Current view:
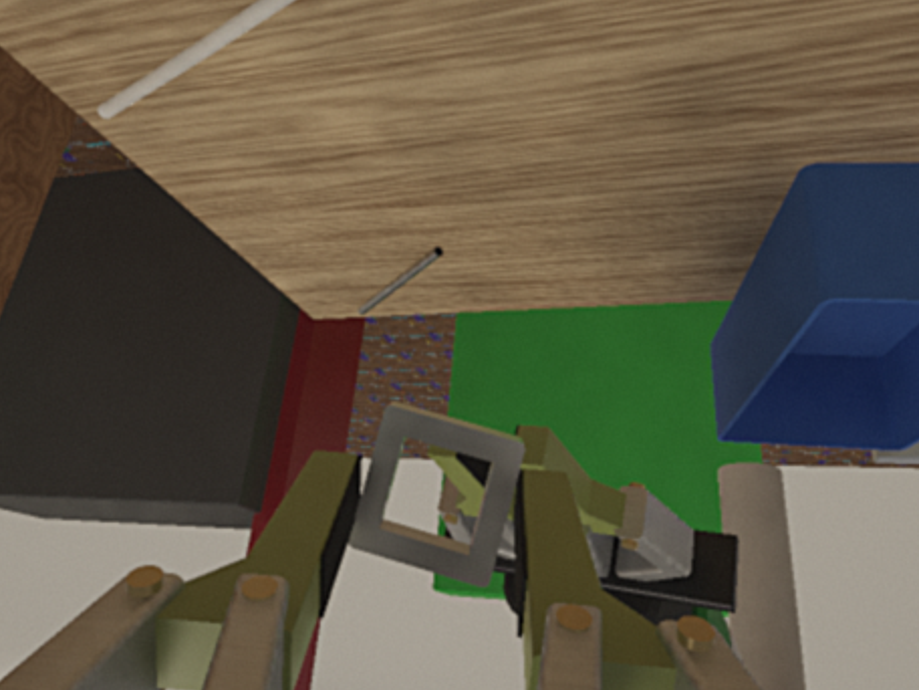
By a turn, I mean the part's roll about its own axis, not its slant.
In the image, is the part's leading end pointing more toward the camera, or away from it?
Away

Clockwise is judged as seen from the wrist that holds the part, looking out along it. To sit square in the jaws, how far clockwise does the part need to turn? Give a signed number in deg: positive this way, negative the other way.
-11

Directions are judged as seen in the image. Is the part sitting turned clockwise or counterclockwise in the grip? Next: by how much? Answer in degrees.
11° clockwise

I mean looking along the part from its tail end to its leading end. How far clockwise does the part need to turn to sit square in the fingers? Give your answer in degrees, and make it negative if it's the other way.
-11
